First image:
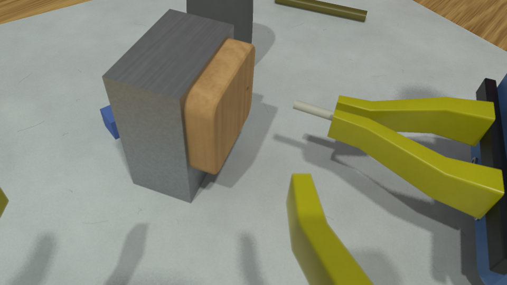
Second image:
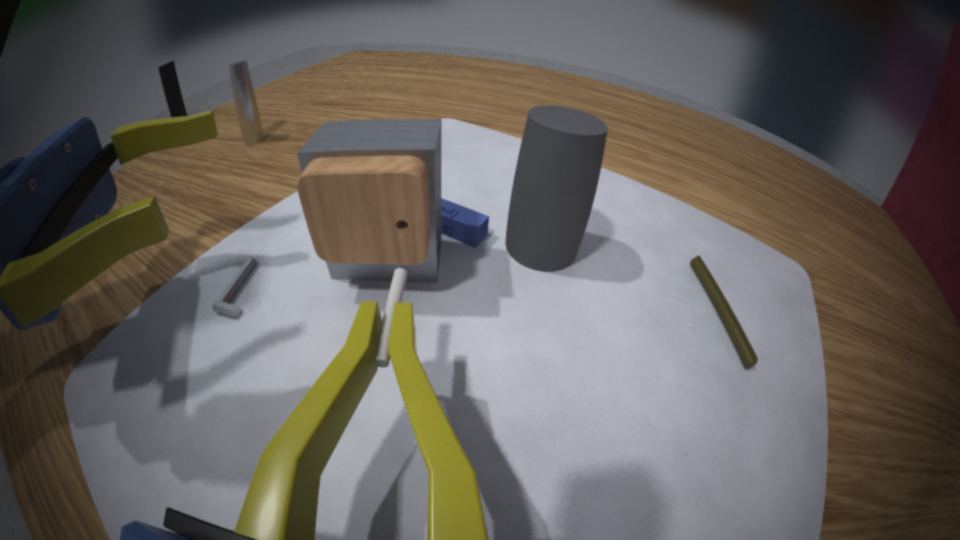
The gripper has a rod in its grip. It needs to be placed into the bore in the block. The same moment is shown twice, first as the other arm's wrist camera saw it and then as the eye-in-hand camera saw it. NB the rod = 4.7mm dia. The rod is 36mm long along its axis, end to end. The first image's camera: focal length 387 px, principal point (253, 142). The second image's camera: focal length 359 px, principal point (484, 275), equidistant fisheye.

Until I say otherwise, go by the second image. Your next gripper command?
Move the rod 3 mm left and 2 mm towards the camera. Then guide it straight in.
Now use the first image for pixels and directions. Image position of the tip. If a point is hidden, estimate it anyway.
(294, 104)
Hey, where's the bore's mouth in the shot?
(247, 91)
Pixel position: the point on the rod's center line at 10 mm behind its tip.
(313, 110)
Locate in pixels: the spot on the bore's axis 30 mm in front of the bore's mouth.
(305, 107)
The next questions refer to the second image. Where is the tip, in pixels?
(401, 272)
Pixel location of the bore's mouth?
(402, 225)
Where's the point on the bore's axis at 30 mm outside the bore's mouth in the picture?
(389, 280)
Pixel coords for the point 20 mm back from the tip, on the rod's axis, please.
(390, 318)
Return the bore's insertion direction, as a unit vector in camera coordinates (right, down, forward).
[-0.02, -0.71, 0.70]
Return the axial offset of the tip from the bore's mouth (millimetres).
24
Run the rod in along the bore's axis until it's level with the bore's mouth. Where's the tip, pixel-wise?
(409, 230)
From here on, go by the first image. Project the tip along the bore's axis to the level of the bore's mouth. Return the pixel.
(248, 91)
